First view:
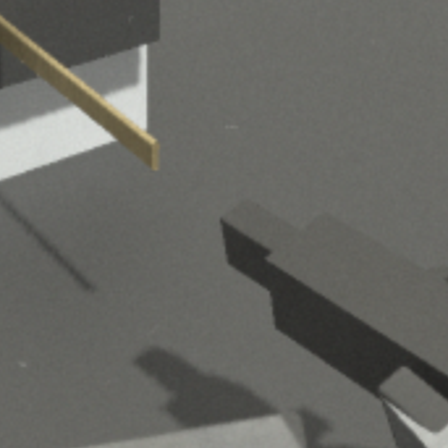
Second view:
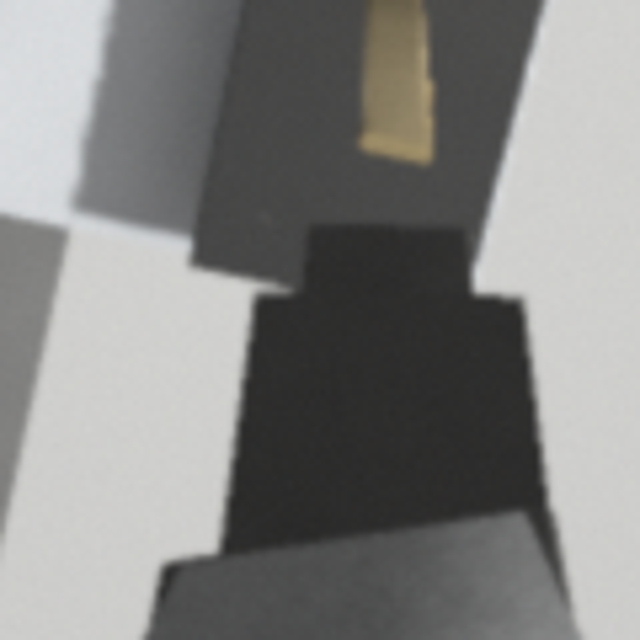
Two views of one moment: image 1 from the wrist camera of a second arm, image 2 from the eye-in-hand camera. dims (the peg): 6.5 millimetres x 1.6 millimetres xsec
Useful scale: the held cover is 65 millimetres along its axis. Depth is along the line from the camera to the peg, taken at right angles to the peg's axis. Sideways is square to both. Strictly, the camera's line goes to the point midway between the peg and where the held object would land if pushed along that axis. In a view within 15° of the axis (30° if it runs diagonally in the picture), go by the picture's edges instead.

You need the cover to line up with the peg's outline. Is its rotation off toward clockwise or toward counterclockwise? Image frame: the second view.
It's off toward counterclockwise.

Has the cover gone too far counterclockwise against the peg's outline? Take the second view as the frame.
Yes

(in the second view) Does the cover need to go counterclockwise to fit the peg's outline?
No

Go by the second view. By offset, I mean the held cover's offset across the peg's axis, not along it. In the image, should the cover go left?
No

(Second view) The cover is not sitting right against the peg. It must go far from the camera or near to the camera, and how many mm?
Far from the camera, by 1 mm.

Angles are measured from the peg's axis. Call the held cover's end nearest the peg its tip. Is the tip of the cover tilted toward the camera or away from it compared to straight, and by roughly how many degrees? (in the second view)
Toward the camera, 7°

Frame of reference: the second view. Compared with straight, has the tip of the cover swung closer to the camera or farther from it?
closer
